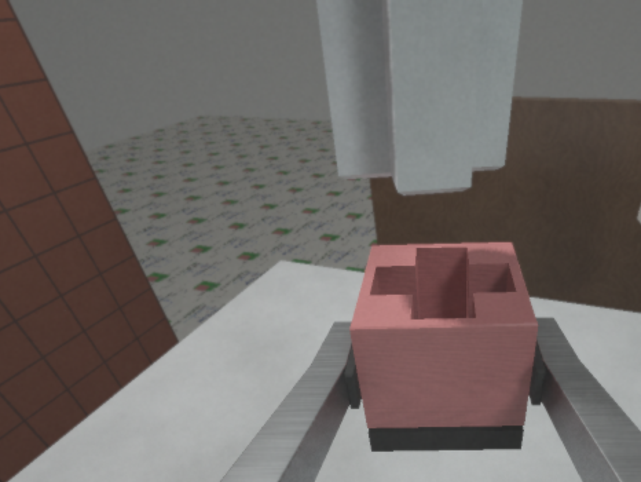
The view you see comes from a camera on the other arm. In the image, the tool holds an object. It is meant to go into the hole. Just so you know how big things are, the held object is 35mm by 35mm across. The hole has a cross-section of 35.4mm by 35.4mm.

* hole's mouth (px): [442, 278]
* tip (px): [418, 165]
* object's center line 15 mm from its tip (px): [417, 88]
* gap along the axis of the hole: 27.5 mm
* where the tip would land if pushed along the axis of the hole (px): [423, 274]
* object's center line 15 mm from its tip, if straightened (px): [414, 88]
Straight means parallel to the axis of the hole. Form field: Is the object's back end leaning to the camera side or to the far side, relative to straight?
The back end leans 2° to the camera side.
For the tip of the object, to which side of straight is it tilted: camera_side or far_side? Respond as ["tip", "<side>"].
["tip", "far_side"]
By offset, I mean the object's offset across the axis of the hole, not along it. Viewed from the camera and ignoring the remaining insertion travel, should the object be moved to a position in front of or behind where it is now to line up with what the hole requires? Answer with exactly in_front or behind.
in_front
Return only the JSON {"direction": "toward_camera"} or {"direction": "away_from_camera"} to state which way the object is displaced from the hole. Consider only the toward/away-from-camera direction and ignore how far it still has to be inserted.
{"direction": "away_from_camera"}
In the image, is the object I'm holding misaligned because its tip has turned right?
No
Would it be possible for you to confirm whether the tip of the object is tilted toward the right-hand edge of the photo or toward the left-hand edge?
It is tilted toward the left-hand edge.
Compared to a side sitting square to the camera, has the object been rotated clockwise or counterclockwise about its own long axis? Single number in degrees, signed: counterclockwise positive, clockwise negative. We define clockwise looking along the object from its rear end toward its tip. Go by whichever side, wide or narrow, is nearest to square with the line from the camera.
10
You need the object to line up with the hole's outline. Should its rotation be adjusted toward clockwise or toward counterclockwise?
It should be adjusted toward clockwise.
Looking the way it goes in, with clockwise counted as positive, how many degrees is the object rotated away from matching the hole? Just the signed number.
-12
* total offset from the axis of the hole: 5.4 mm
